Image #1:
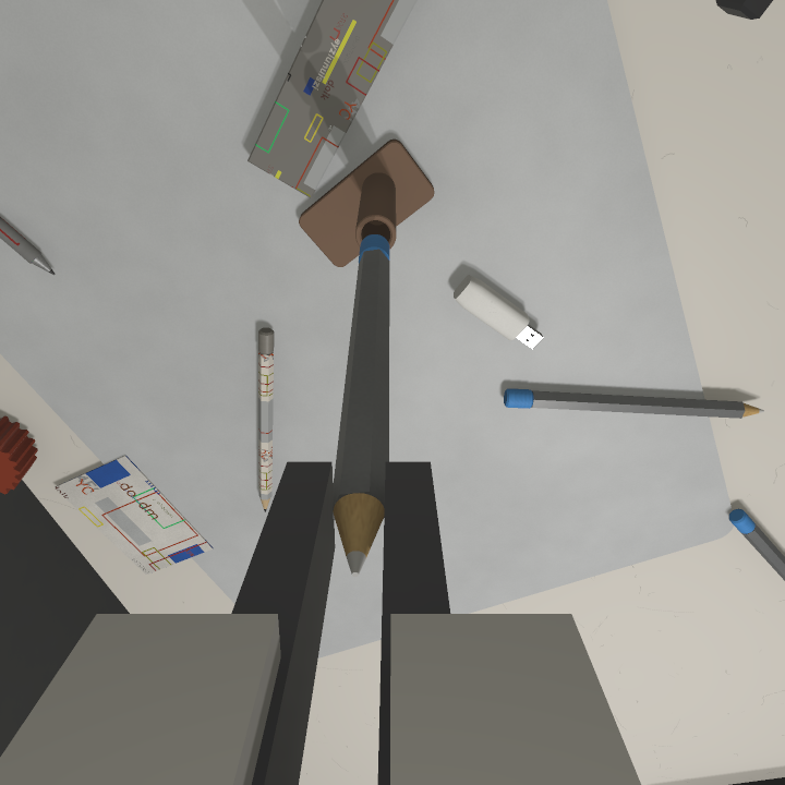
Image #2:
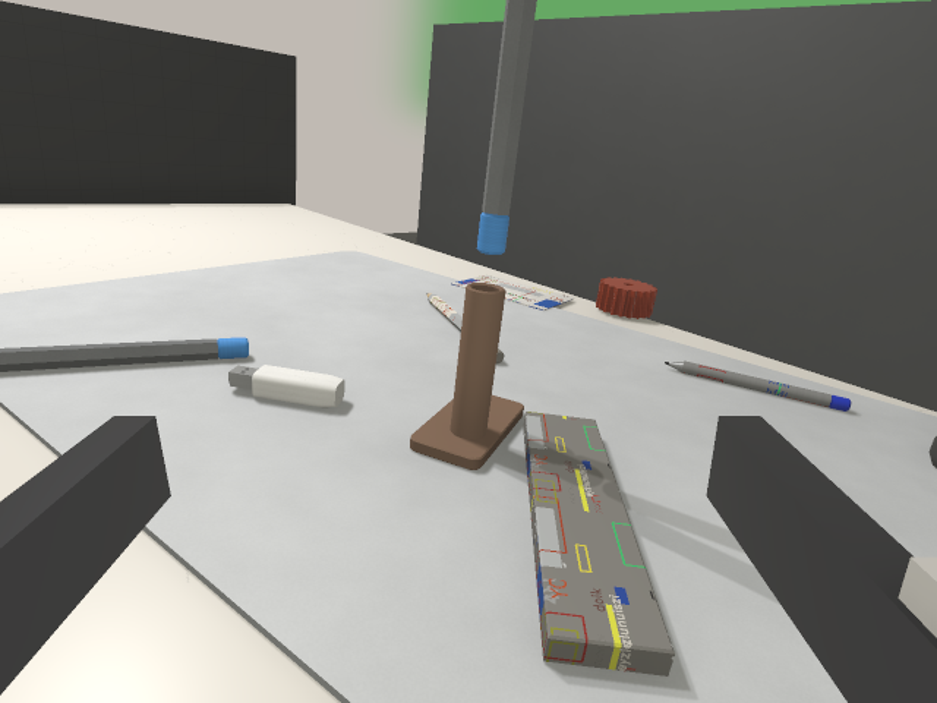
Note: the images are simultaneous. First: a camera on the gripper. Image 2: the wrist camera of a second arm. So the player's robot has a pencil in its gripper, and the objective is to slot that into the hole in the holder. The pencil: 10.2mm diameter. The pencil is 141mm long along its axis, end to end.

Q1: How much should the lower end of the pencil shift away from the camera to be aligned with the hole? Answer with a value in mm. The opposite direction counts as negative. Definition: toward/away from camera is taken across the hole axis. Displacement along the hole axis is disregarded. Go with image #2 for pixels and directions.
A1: 0
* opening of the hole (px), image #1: (375, 235)
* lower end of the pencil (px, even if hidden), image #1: (375, 247)
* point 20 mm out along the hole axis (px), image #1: (374, 255)
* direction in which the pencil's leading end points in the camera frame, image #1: [0.00, -0.55, 0.84]
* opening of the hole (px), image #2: (486, 287)
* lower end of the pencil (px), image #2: (490, 252)
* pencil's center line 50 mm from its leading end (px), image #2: (508, 102)
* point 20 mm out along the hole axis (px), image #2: (492, 233)
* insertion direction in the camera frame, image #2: [-0.11, 0.93, 0.35]
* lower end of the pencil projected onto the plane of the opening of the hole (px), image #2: (486, 287)
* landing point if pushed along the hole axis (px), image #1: (375, 235)

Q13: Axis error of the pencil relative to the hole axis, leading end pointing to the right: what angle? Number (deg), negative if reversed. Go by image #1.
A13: 0
